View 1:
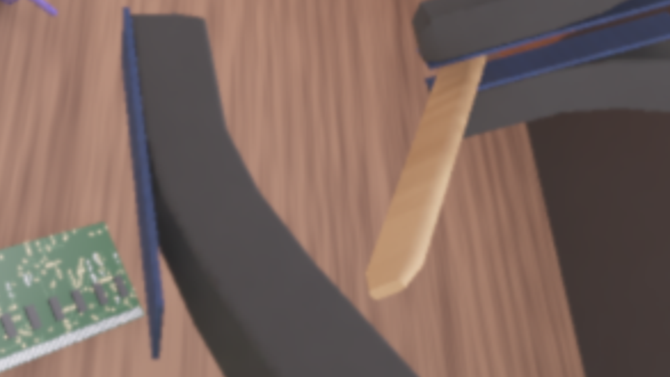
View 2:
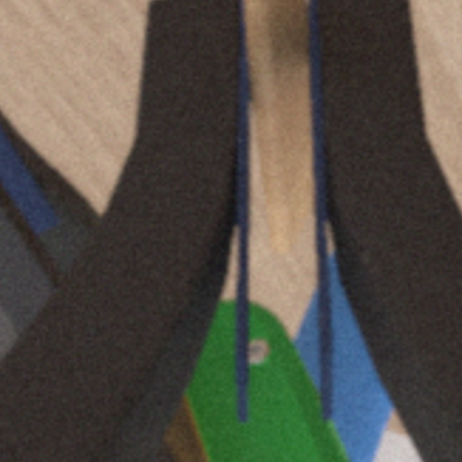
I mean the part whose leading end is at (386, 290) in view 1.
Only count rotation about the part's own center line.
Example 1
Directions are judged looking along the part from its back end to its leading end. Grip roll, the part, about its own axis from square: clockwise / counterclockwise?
Clockwise

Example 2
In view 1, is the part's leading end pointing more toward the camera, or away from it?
Toward

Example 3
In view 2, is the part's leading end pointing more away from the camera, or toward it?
Away
